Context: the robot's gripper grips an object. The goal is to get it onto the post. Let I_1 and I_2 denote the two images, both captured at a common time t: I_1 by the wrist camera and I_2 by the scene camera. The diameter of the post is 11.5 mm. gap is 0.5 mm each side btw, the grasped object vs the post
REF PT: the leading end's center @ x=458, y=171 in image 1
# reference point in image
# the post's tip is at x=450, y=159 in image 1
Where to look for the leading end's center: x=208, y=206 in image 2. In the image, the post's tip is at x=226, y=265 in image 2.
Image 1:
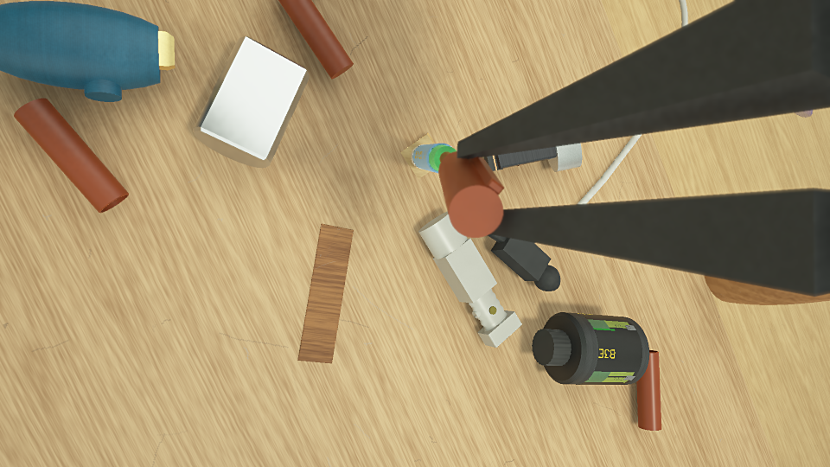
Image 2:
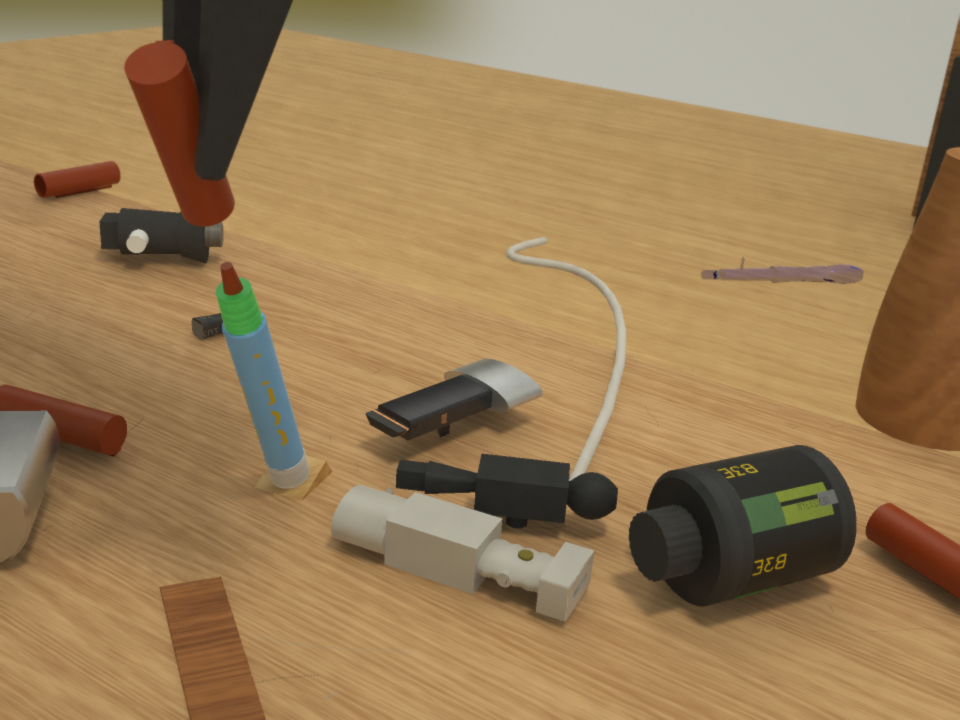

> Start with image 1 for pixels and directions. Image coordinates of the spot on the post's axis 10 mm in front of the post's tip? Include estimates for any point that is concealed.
x=454, y=159
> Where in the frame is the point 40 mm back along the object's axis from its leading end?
x=471, y=202
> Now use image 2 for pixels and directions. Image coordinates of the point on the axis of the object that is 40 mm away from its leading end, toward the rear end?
x=166, y=94
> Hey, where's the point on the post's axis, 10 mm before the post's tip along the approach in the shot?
x=217, y=238
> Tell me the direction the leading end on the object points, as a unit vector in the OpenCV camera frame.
[0.04, 0.55, 0.83]
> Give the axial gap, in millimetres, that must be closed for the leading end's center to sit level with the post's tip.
23.7 mm
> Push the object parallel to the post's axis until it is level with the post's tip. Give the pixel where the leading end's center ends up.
x=229, y=274
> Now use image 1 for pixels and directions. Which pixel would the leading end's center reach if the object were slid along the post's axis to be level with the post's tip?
x=447, y=169
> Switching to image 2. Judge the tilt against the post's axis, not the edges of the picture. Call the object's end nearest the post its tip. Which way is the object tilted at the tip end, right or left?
Right
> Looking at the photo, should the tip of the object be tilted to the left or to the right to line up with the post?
To the left.
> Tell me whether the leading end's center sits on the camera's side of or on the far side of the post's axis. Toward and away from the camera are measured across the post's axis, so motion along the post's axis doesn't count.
camera's side
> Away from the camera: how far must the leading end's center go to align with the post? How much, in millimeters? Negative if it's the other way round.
4.0
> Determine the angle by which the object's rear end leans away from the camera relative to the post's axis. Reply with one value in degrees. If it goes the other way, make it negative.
-11
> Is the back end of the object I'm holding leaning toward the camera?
Yes.
